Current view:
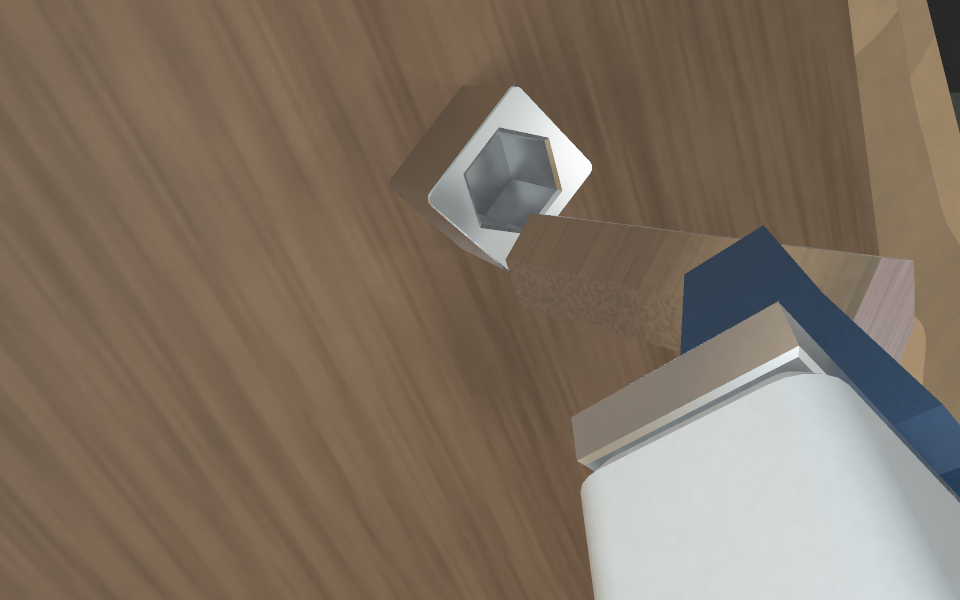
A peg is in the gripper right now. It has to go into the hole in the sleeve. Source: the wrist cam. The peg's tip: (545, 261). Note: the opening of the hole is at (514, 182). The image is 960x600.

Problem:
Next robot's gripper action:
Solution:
Swing the peg's tail end 7° down in the image and 13° closer to the camera, pivoting on its tip. Move the peg 16 mm up in the image and 3 mm farther from the camera. Then guide it straight in.
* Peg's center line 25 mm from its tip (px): (632, 278)
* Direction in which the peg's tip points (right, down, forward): [-0.62, -0.19, 0.76]
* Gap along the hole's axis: 32 mm
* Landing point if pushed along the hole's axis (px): (486, 236)
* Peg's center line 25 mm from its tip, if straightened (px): (608, 288)
